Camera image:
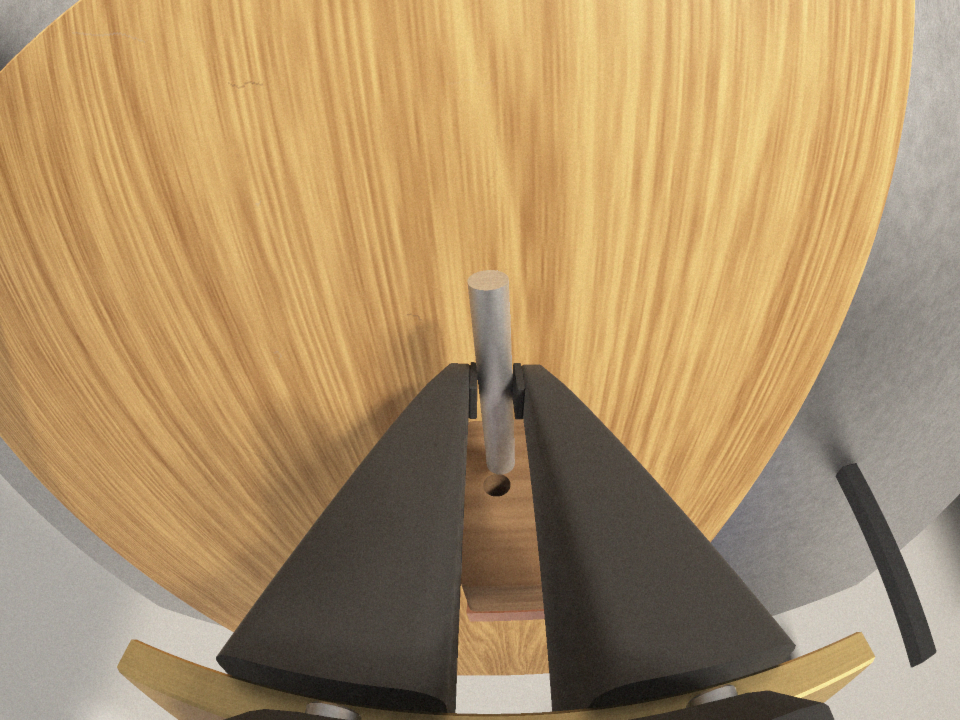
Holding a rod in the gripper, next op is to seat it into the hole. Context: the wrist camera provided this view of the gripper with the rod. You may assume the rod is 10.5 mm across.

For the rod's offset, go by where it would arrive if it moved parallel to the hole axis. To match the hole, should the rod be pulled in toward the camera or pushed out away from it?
Pulled in

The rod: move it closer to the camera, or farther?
Closer

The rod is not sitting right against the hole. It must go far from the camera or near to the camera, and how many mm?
Near to the camera, by 2.6 mm.

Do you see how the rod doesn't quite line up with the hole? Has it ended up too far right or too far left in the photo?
It's ended up too far right.
